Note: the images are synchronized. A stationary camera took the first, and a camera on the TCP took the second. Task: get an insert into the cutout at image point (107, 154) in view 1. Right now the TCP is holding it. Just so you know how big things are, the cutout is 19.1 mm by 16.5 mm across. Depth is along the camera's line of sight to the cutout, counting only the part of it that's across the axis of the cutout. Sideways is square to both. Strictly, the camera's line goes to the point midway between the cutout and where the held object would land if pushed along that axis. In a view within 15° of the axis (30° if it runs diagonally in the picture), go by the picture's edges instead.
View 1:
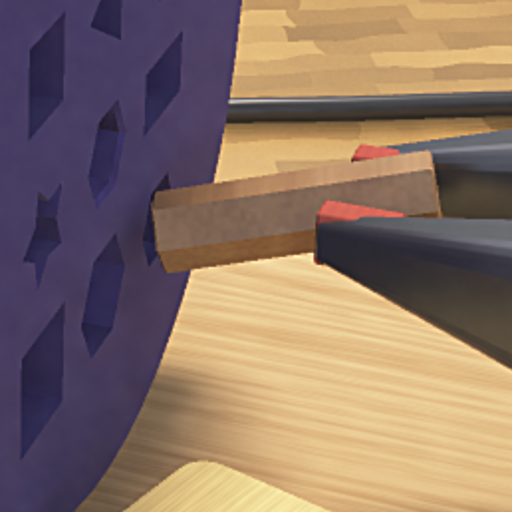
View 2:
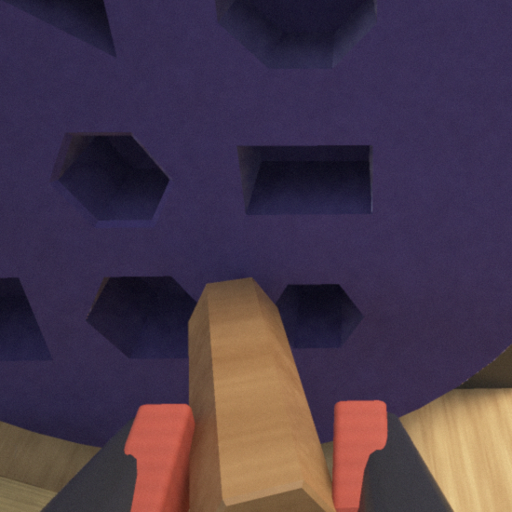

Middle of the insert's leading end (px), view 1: (158, 232)
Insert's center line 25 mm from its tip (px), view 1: (285, 214)
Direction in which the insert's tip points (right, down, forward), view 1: [-0.94, 0.14, 0.32]
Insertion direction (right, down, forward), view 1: [-0.88, -0.19, 0.43]
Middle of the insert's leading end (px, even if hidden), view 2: (233, 313)
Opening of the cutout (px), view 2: (112, 182)
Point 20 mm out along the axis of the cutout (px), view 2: (63, 250)
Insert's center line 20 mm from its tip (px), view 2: (242, 370)
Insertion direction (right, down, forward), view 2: [-0.03, -0.55, 0.83]
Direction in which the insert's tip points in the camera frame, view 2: [-0.29, -0.33, 0.90]
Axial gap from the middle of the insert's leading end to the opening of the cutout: 4.9 mm
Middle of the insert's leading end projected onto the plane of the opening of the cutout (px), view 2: (237, 296)
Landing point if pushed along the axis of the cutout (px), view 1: (135, 228)
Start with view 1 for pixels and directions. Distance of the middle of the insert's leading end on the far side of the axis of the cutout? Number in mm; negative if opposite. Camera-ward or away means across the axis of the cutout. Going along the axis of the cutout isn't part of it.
28.6
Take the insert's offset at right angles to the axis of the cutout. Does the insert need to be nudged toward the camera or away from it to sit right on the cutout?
Toward it
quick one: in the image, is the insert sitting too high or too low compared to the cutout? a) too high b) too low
b
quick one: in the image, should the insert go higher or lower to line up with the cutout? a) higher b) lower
a
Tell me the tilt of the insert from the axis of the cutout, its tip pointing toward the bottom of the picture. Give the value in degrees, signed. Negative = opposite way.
19
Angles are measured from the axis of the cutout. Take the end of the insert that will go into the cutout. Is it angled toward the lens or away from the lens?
Toward the lens
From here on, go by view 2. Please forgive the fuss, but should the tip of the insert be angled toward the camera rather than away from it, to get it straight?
Yes
